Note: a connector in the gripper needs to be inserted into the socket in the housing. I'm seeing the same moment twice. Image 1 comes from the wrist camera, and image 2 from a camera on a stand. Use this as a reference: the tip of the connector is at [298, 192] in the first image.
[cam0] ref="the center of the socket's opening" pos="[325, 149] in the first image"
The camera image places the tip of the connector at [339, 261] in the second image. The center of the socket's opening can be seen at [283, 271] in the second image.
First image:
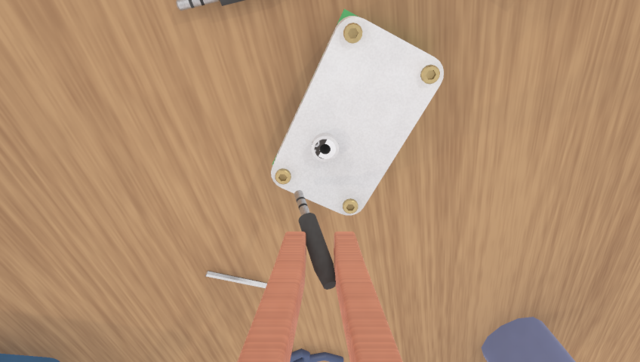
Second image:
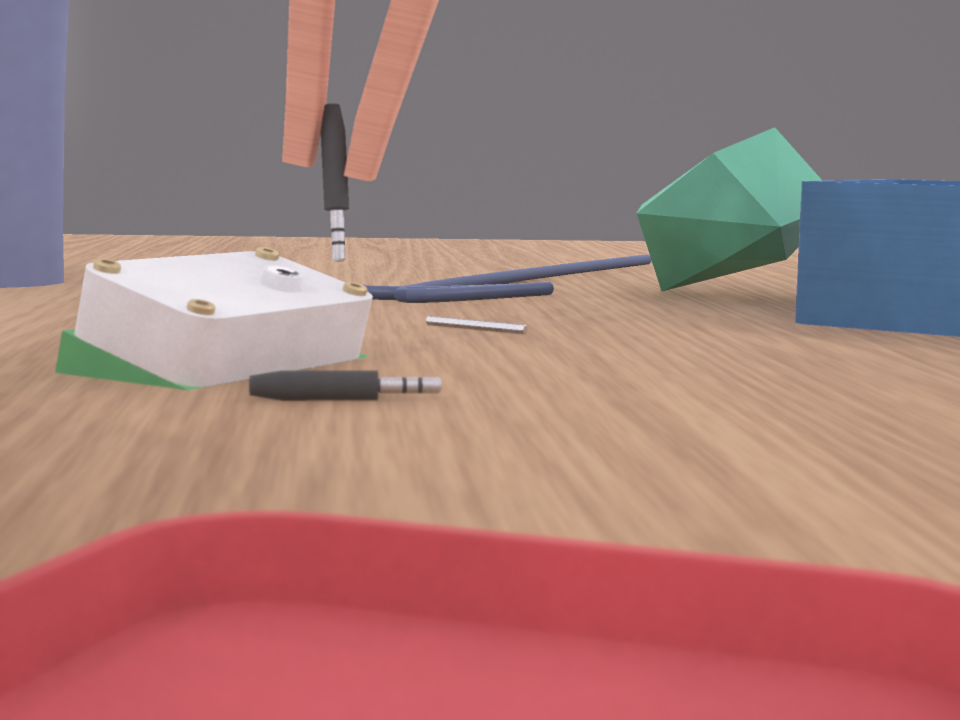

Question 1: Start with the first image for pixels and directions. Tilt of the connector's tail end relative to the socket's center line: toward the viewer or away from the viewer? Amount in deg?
17° away

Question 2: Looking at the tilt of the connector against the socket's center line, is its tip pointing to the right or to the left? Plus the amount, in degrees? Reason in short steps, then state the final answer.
Tip at [298, 192]
30 mm back along its center line: [319, 254]
If it were straight, that would be at [290, 236]
The difference has a component of 31.7 px to the right
At about 3.06 px/mm, that's 31.7 / 3.06 = 10.4 mm
Its tail end leans asin(10.4 / 30) = 20° that way, so its tip points to the left
Answer: 20° left

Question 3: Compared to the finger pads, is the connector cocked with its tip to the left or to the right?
Left

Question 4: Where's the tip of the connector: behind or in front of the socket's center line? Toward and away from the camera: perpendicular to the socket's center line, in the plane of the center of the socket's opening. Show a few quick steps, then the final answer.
The first image: tip at [298, 192], socket at [325, 149]
The second image: tip at [339, 261], socket at [283, 271]
Let g be the gap along the axis, d the offset away from the first image's camera, and s the offset to the right in the first image
s ≈ -8.3 mm
In the first image it looks 17.5 mm out along the axis: 0.35 g + 0.93 d + 0.08 s = 17.5
In the second image it looks 5.7 mm out along the axis: 0.97 g + 0.23 d + 0.07 s = 5.7
Solving: g = 2.0 mm, d = 18.8 mm
Answer: Behind
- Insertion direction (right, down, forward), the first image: [0.03, -0.44, 0.90]
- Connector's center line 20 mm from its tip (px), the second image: [335, 186]
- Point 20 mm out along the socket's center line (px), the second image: [299, 195]
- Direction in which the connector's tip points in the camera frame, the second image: [0.05, 1.00, -0.07]
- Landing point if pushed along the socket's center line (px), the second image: [337, 269]
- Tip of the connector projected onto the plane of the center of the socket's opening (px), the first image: [298, 189]

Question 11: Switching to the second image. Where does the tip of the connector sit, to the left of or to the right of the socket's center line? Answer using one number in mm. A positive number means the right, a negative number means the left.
13.4

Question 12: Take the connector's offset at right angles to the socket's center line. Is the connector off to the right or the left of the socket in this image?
The right
